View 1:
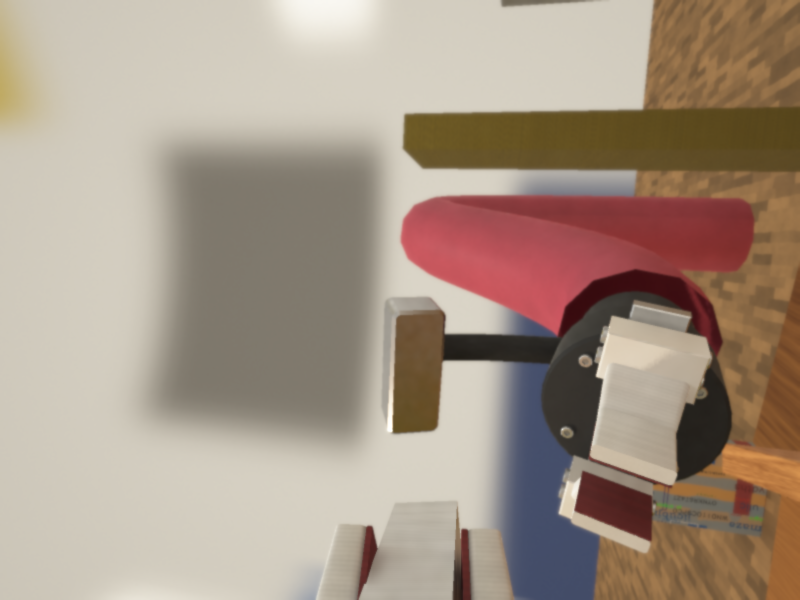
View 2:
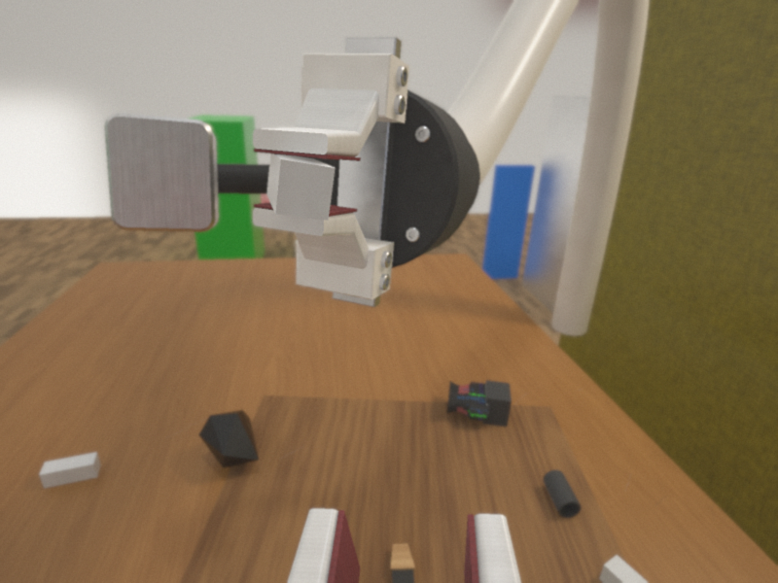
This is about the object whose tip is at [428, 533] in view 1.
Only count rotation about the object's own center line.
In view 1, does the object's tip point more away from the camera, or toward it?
away

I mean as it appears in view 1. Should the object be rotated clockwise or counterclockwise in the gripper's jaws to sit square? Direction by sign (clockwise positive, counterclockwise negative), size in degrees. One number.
4
